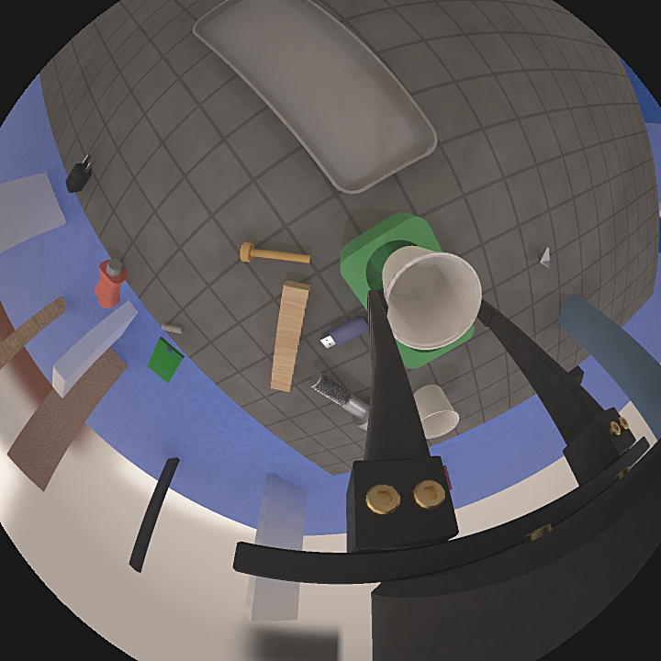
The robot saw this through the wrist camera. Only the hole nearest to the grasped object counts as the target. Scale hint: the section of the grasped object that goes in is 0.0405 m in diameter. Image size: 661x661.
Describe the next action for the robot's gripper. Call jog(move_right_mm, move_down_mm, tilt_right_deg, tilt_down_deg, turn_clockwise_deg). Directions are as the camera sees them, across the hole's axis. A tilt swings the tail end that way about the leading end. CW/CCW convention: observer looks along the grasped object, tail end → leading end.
jog(-6.5, 1.9, 0, 1, 0)
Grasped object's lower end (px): [411, 274]
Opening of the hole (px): [399, 272]
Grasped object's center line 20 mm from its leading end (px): [419, 284]
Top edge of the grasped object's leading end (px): [414, 245]
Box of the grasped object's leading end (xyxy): [382, 246, 438, 301]
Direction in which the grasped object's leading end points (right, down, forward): [0.01, -0.50, 0.87]
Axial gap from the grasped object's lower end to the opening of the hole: 0.0084 m
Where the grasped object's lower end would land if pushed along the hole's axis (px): [407, 270]
